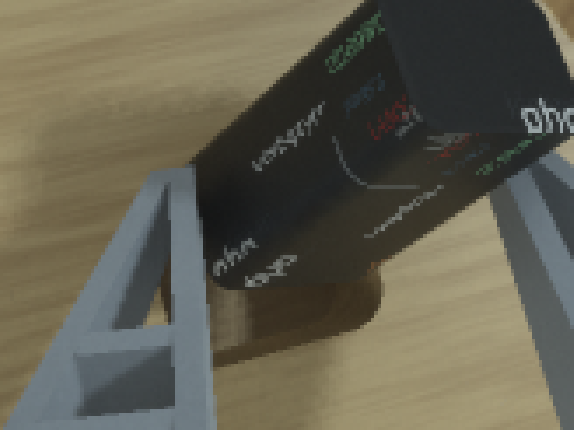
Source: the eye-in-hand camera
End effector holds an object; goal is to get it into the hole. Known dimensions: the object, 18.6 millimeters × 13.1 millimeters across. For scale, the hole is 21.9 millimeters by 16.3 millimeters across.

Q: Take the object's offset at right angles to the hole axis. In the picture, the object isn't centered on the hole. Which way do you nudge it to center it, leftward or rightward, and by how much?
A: Rightward, 0.9 mm

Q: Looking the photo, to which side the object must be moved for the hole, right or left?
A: Right

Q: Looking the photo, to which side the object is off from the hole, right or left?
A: Left

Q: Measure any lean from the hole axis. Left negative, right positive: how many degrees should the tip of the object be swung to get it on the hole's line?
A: 20°

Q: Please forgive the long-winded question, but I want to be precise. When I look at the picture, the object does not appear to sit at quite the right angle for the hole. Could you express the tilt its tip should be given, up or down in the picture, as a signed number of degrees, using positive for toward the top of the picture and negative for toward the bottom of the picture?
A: +22°

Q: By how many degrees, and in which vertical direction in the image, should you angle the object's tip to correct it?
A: 22° up

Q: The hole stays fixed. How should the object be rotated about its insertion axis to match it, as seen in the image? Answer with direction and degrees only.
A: counterclockwise 7 degrees

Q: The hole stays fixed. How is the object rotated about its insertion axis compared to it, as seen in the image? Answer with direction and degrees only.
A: clockwise 7 degrees

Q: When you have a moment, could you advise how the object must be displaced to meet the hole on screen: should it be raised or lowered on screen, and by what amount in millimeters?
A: Lowered, 3.9 mm

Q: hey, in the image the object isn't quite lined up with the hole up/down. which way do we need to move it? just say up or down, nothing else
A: down

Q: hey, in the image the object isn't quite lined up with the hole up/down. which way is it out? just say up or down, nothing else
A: up
